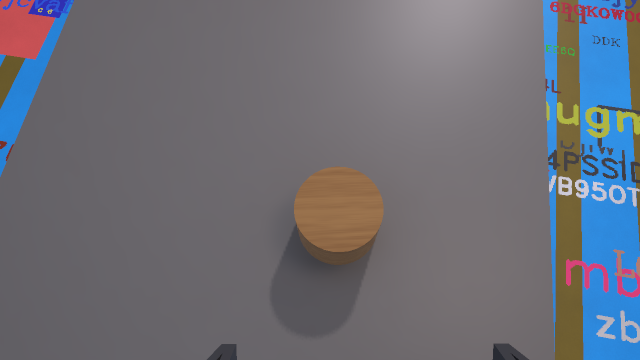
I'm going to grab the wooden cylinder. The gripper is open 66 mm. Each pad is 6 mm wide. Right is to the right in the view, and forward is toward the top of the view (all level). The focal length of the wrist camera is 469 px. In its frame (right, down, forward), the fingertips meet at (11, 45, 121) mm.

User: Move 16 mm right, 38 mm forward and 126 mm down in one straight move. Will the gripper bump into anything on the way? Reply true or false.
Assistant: false

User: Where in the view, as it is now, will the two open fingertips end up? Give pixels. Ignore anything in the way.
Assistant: (315, 283) and (438, 283)

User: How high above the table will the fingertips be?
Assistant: 39 mm
